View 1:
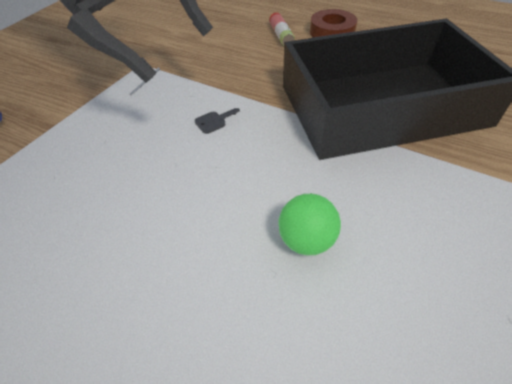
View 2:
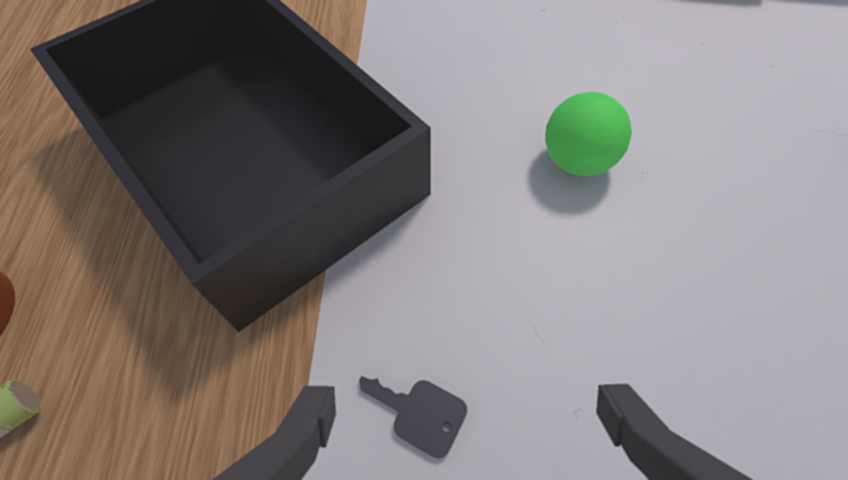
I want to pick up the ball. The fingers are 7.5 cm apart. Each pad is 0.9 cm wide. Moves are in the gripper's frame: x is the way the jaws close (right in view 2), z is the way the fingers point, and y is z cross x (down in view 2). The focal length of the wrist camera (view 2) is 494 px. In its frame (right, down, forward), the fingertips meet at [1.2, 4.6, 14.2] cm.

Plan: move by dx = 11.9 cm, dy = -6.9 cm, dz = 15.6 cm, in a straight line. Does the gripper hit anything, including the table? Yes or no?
Yes

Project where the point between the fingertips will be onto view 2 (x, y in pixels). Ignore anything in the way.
[660, 130]

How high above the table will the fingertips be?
1.9 cm

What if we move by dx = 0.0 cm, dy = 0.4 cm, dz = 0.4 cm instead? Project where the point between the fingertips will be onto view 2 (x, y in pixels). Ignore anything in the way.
[464, 402]
